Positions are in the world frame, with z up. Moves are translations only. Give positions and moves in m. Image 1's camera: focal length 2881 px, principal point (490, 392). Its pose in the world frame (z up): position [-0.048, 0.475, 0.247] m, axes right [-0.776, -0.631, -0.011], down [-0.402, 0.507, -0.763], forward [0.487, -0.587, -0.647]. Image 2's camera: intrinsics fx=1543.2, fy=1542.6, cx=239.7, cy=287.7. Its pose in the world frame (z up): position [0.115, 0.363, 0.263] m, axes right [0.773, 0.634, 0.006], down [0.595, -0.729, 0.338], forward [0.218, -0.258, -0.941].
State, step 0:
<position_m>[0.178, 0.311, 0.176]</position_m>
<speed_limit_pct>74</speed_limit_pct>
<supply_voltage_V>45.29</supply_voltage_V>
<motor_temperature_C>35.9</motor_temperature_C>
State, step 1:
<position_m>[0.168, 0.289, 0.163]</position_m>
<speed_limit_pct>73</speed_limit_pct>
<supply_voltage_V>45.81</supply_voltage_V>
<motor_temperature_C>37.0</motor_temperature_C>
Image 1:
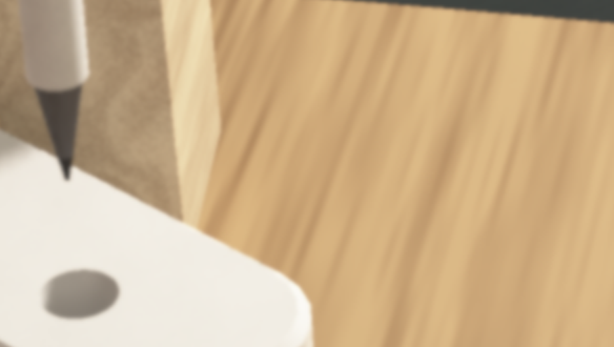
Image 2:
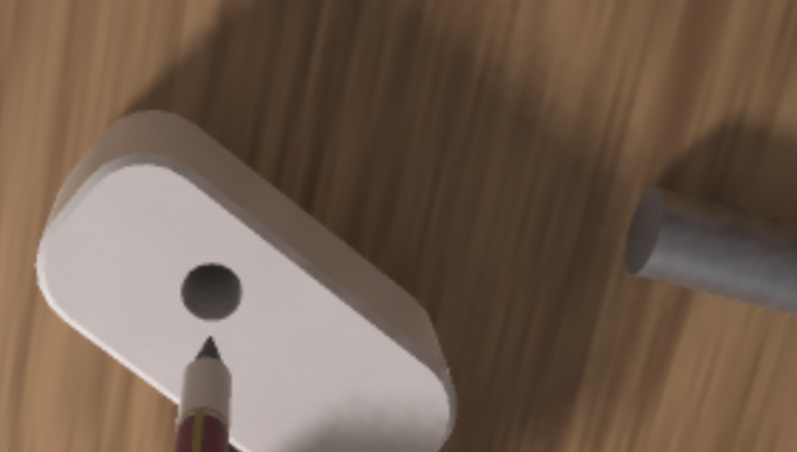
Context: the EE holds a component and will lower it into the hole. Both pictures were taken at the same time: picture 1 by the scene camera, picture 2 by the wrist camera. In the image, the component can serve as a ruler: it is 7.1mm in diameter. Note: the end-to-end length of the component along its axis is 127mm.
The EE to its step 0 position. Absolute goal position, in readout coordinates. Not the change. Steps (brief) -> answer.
Now at [0.168, 0.289, 0.163]
Move by [0.010, 0.022, 0.013]
x: 0.168 + 0.010 = 0.178
y: 0.289 + 0.022 = 0.311
z: 0.163 + 0.013 = 0.176
Final answer: [0.178, 0.311, 0.176]

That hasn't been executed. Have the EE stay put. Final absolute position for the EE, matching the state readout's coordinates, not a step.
[0.168, 0.289, 0.163]

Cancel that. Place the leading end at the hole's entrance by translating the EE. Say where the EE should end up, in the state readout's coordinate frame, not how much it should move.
[0.167, 0.290, 0.147]
